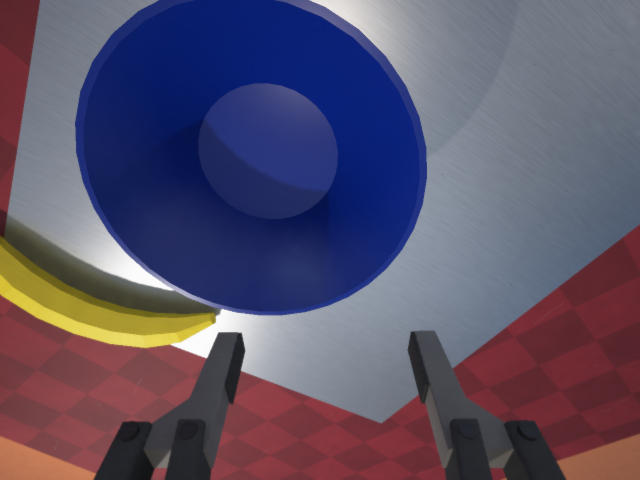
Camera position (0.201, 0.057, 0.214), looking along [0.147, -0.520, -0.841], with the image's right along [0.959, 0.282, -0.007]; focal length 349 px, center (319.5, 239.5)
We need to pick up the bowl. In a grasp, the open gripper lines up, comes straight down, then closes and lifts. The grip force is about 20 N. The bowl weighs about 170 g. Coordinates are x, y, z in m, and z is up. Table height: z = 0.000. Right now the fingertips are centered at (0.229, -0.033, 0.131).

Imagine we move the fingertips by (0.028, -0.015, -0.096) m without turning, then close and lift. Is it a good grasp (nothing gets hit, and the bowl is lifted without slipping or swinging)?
No.

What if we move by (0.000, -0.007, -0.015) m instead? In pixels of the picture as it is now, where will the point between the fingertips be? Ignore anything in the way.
(320, 322)

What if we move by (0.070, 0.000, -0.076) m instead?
(445, 259)
